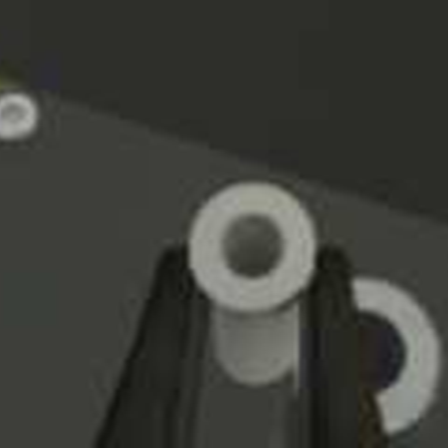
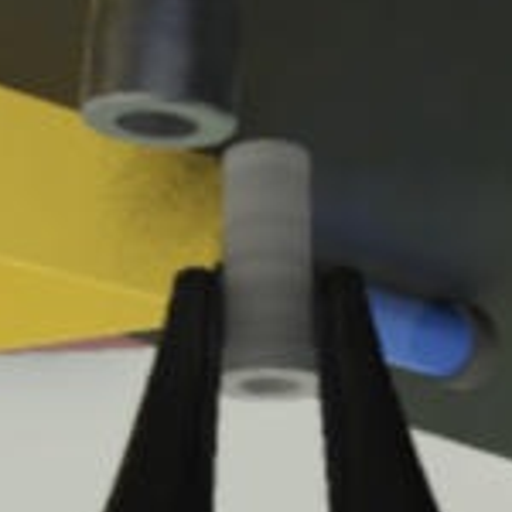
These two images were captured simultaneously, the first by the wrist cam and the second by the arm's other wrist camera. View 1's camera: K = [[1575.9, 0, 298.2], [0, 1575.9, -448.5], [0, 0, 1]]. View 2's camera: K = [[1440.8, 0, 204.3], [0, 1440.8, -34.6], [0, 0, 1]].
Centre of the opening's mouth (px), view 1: (364, 351)
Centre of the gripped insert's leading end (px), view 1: (256, 339)
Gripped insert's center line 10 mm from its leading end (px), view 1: (254, 289)
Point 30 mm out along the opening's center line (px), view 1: (405, 146)
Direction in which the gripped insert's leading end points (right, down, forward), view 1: [0.00, 0.72, 0.69]
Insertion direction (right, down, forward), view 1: [-0.07, 0.79, 0.61]
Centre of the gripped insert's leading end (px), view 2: (266, 157)
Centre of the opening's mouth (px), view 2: (157, 125)
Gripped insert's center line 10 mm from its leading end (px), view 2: (267, 278)
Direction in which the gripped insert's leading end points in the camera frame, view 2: [0.01, -0.86, 0.51]
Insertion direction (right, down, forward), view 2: [0.07, -0.91, 0.41]
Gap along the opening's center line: 0.0023 m
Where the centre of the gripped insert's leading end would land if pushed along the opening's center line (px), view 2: (267, 129)
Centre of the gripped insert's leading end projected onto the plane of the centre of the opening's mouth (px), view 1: (255, 353)
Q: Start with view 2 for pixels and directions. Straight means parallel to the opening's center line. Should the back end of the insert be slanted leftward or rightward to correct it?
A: It should be slanted leftward.
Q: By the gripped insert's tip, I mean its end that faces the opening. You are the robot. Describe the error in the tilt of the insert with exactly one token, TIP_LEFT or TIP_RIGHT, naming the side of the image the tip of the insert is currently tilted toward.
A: TIP_LEFT
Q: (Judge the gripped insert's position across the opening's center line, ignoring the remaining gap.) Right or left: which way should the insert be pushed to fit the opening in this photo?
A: It should be pushed to the left.
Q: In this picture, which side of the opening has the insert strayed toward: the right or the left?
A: It has strayed toward the right.
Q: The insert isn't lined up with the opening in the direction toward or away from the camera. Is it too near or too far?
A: Too near
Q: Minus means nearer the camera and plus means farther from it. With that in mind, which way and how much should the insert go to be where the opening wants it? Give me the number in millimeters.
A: +1.0 mm
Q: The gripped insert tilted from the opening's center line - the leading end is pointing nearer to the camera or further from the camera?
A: Further
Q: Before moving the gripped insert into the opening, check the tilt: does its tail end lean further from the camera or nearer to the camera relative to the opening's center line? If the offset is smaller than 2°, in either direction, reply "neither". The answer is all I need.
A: Nearer
